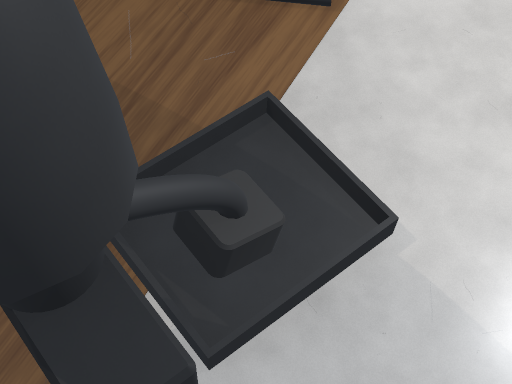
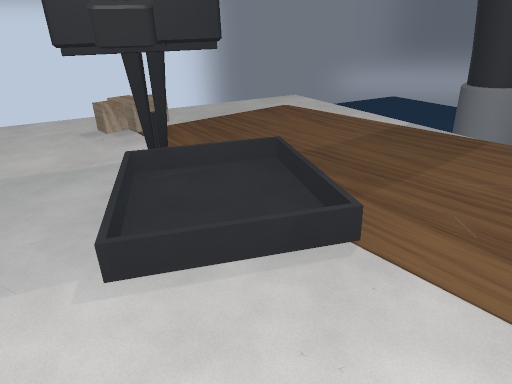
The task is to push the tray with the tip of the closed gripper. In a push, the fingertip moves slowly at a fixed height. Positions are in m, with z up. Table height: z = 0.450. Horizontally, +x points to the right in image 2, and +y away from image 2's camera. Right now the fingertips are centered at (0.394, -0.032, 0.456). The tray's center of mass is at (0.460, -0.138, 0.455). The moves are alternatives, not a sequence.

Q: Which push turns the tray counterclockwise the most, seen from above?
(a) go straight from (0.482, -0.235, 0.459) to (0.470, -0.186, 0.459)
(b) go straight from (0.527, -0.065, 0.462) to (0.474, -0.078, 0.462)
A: (b)

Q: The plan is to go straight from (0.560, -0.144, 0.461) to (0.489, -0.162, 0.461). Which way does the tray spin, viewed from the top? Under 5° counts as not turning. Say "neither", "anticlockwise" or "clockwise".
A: clockwise

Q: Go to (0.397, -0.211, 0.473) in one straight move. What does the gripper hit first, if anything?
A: The tray
